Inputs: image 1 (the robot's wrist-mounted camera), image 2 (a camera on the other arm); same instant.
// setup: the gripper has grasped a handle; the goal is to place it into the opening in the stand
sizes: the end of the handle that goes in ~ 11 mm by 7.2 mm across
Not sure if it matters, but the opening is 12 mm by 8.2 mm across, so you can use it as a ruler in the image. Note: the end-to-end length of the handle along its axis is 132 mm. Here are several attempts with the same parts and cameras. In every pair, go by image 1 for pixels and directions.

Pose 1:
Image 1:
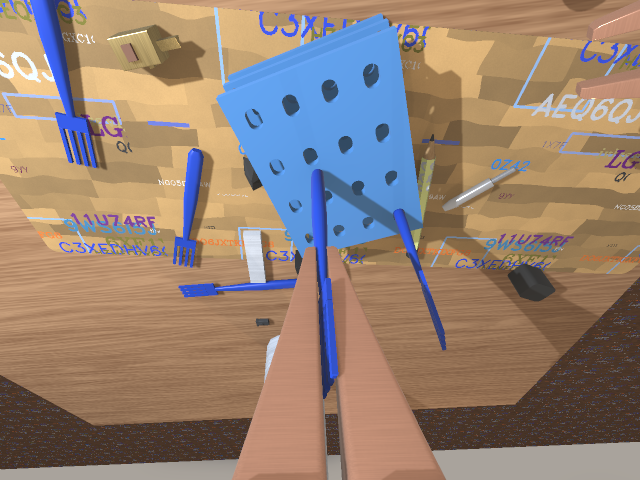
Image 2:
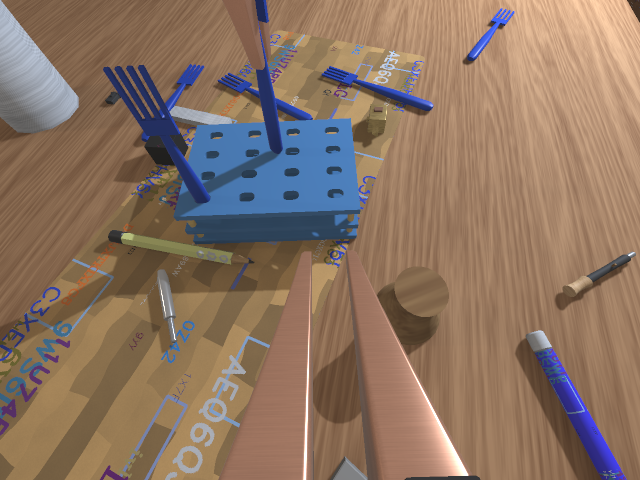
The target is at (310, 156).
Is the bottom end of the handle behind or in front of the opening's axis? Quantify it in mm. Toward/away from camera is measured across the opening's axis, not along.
Behind, 11.6 mm
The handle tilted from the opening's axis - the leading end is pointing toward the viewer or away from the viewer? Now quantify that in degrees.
Away, 1.3°
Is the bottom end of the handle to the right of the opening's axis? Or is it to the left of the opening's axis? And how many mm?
Right, 3.3 mm
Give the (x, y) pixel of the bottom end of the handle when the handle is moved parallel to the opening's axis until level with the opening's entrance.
(316, 173)

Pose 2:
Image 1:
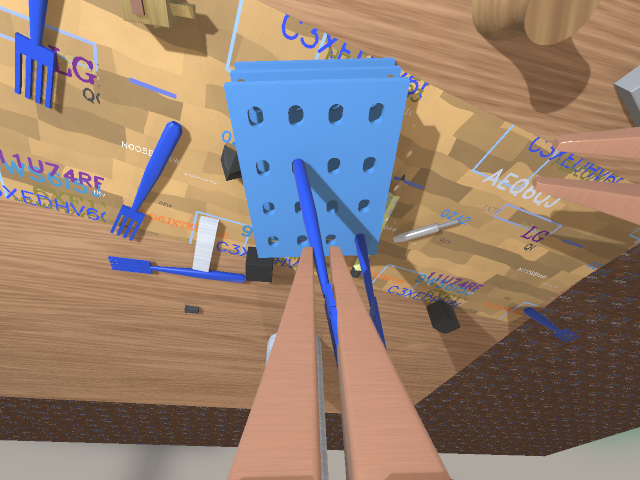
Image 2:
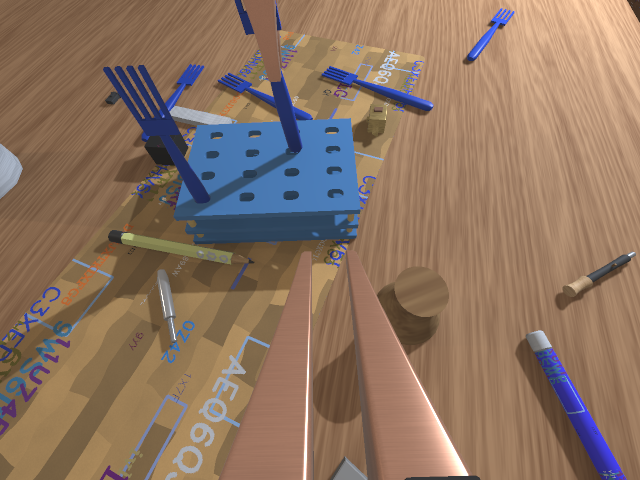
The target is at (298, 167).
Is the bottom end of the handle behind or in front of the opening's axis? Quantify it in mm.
In front, 3.5 mm
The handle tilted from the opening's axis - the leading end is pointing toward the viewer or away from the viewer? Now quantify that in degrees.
Toward, 4.0°
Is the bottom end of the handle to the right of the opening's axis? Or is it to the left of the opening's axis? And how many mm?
Left, 0.3 mm
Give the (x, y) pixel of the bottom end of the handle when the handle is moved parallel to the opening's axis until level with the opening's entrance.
(298, 162)

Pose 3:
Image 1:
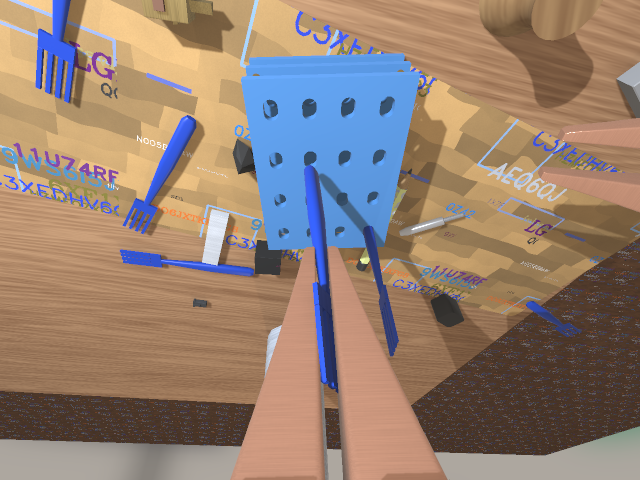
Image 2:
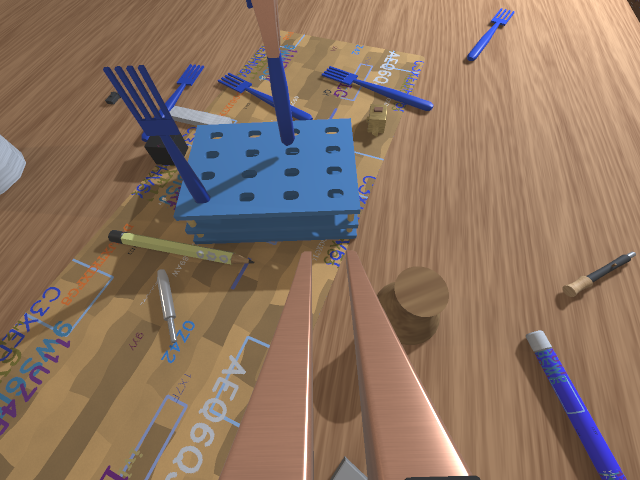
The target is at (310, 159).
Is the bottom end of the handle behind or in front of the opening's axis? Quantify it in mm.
Behind, 1.8 mm
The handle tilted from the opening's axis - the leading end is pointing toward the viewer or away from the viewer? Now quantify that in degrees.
0.0°
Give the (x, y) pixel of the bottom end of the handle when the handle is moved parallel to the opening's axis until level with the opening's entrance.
(310, 162)

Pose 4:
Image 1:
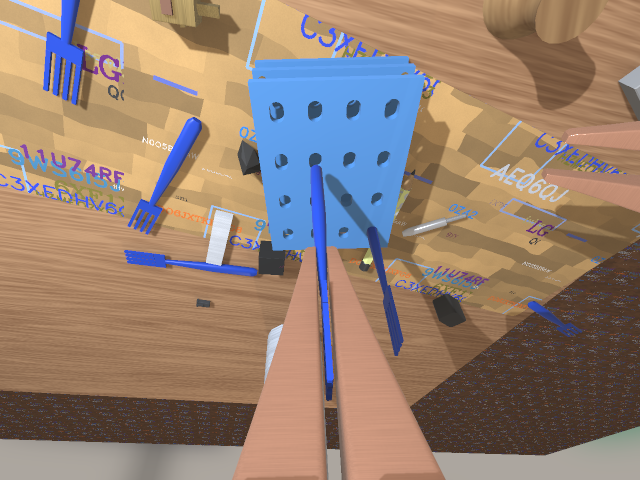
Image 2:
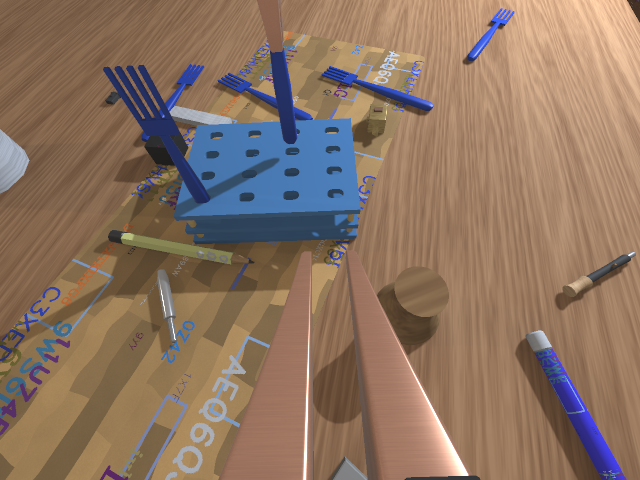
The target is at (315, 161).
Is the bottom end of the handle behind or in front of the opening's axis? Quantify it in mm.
0.0 mm
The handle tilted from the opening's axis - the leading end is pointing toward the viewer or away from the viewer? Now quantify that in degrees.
0.0°
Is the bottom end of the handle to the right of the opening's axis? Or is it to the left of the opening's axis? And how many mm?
0.0 mm
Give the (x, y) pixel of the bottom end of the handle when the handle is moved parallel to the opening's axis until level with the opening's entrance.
(315, 161)

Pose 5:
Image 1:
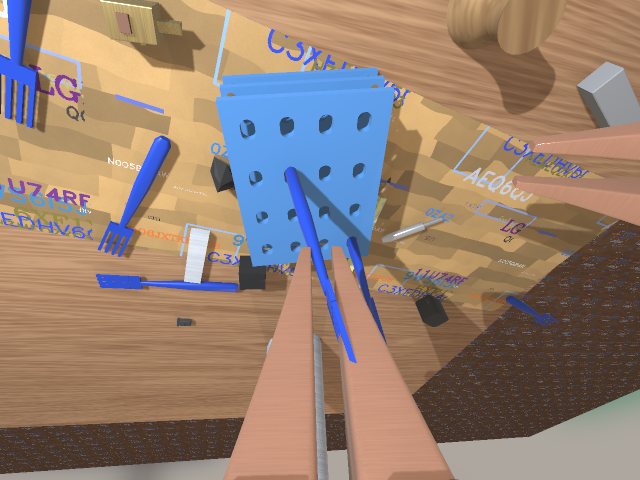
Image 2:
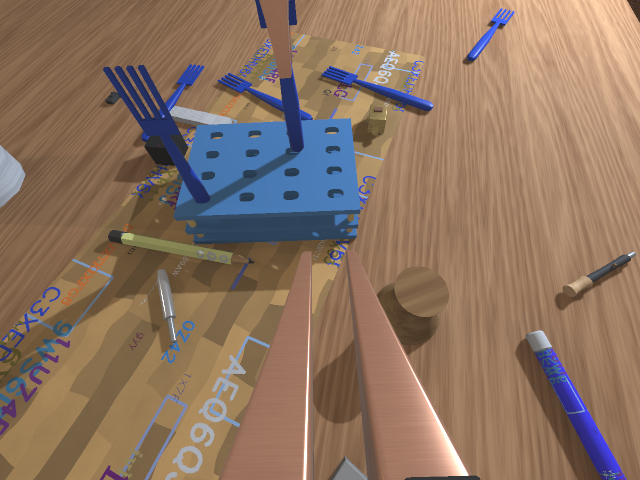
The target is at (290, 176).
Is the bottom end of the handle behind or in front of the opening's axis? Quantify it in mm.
In front, 4.6 mm
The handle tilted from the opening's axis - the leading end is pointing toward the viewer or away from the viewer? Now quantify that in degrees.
Toward, 0.4°
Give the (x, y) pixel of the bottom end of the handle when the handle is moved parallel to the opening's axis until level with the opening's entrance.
(290, 170)

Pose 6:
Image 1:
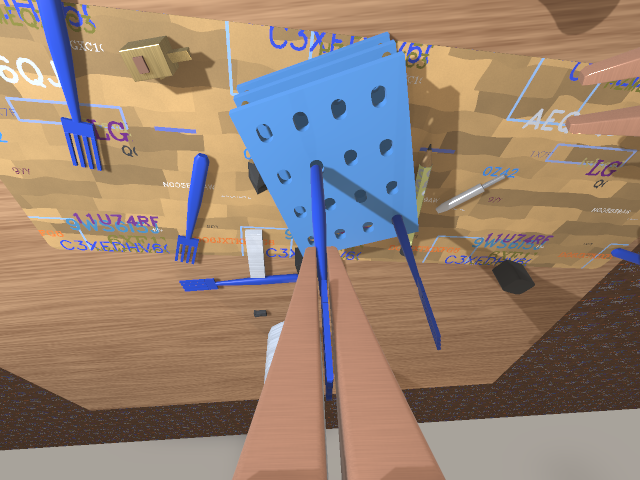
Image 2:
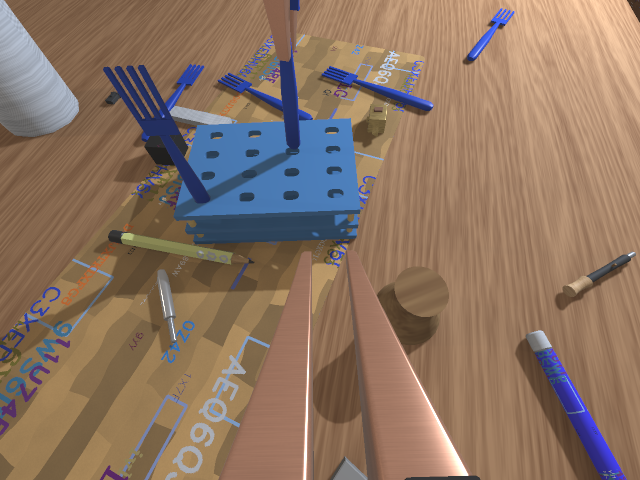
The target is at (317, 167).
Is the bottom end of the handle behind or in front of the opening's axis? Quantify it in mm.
In front, 1.5 mm
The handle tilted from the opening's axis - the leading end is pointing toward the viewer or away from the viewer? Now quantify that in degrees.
Away, 2.4°
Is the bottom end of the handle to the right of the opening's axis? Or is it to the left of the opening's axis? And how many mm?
Left, 0.8 mm
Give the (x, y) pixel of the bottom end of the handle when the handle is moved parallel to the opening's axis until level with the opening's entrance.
(315, 166)
